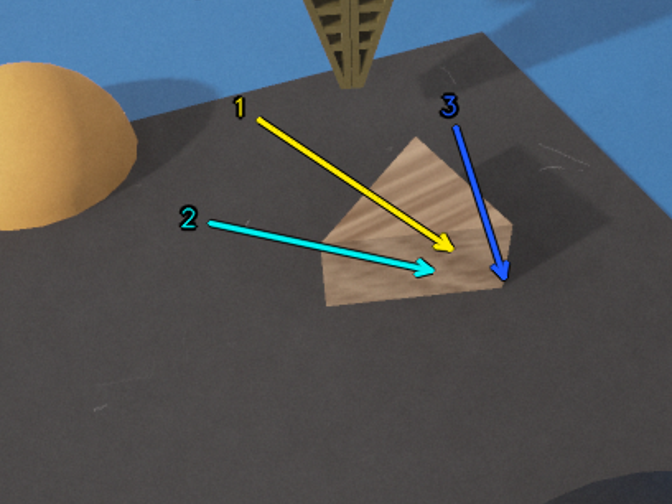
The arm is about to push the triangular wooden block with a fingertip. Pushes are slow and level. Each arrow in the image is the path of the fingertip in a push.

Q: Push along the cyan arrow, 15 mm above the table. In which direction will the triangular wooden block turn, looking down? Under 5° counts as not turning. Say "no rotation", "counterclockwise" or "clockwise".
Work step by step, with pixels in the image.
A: The push goes from [210, 223] to [430, 270].
In the image, it goes mostly right.
The center of mass is at [415, 231]. Projected to the push's height, it's at [416, 215].
The push's line passes below the center of mass.
Pushing right, below the center of mass, turns it counterclockwise.
Answer: counterclockwise
